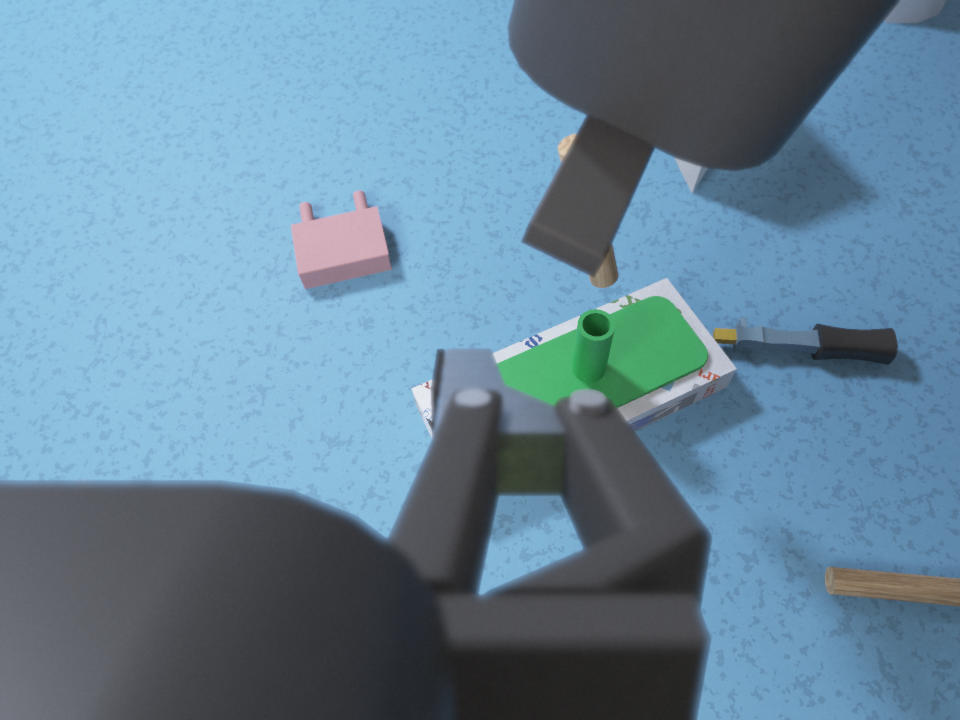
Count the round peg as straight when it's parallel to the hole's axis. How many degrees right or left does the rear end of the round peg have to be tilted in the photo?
14.1° right.
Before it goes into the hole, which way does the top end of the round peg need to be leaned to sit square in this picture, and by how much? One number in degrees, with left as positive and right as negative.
-14.1°
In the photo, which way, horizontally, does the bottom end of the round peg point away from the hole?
Right
